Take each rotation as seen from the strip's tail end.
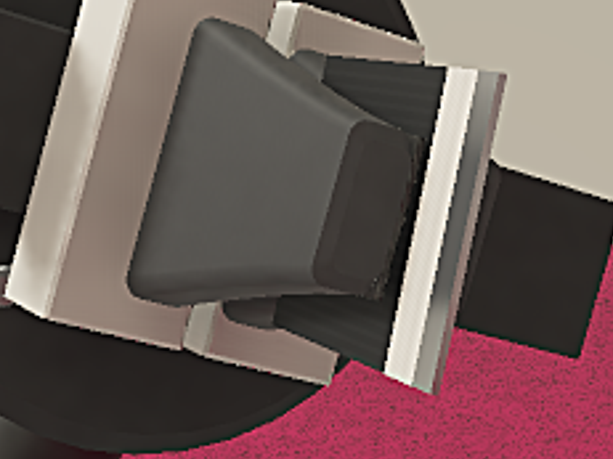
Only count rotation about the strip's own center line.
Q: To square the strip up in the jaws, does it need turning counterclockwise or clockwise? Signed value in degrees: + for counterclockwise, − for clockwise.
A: 4
